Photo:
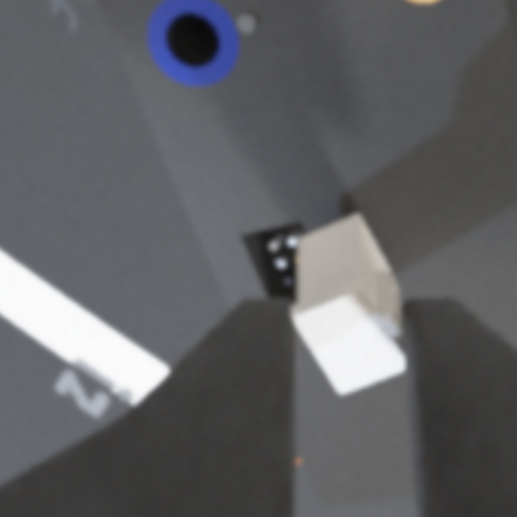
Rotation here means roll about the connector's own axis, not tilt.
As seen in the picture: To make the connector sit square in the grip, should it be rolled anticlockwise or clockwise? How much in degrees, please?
Clockwise, 26°
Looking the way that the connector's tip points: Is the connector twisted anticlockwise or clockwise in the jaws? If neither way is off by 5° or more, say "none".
Anticlockwise
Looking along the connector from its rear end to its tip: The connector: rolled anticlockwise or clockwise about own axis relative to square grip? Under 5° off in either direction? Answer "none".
Anticlockwise
